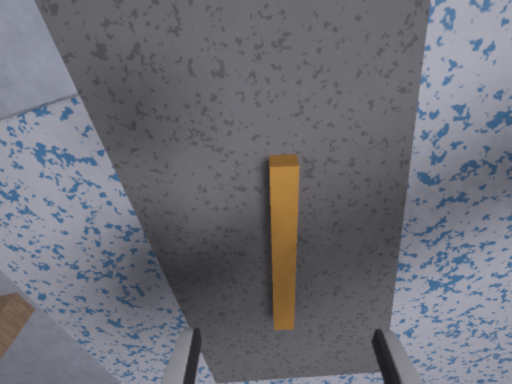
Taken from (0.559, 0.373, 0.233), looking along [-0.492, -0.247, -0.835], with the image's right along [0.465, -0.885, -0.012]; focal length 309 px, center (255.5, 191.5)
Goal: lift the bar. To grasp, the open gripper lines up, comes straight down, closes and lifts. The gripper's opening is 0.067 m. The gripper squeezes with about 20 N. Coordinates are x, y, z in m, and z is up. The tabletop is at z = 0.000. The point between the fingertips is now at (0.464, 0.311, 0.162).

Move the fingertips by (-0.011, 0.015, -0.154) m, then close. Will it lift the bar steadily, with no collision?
No

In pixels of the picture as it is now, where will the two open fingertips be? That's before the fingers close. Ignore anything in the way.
(208, 159) and (291, 159)

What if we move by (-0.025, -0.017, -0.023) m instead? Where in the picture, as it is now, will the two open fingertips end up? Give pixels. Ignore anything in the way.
(219, 326) and (352, 327)

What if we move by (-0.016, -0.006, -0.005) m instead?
(202, 346) and (356, 347)
